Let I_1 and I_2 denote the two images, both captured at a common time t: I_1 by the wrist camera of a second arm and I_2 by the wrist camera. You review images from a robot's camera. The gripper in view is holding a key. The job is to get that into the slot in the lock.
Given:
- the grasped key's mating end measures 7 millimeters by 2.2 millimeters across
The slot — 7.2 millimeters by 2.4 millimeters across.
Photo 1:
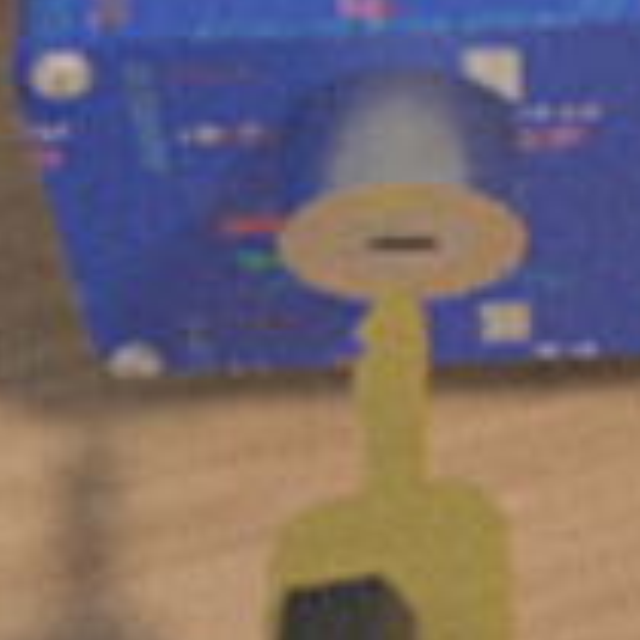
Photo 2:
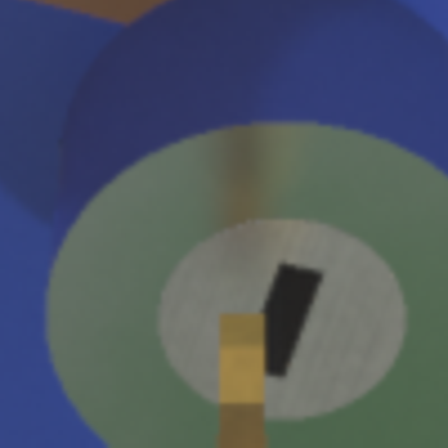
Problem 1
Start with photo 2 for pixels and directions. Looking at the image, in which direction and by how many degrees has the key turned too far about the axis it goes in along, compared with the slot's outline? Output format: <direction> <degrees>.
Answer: counterclockwise 17
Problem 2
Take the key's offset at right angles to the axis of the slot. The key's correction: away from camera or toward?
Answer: Away from the camera.
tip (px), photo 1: [388, 287]
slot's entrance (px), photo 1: [401, 243]
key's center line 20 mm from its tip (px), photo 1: [389, 475]
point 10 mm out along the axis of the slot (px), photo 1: [402, 335]
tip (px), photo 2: [241, 330]
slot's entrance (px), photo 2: [282, 320]
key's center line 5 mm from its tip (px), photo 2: [241, 400]
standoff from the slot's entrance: 3.4 mm
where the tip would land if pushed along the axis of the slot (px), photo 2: [241, 285]
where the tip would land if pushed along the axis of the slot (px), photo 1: [388, 256]
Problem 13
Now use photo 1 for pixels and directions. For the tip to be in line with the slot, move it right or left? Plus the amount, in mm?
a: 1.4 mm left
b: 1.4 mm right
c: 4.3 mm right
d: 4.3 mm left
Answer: b
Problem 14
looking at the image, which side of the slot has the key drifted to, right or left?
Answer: left
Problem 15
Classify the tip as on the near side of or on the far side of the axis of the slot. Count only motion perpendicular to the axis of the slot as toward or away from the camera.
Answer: far side
